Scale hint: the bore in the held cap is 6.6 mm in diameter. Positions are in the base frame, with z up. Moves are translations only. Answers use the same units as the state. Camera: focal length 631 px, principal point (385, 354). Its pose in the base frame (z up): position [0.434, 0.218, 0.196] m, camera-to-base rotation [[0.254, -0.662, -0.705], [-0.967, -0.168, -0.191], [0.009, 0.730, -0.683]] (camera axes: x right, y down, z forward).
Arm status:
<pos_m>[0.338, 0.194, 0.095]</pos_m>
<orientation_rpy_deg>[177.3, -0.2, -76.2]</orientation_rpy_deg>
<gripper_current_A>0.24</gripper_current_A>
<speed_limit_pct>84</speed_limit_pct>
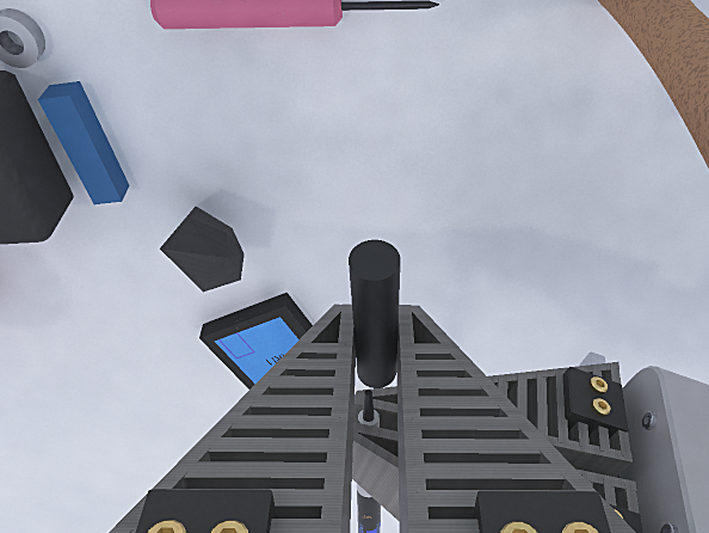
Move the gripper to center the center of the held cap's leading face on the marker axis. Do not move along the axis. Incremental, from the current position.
[-0.001, 0.002, 0.001]
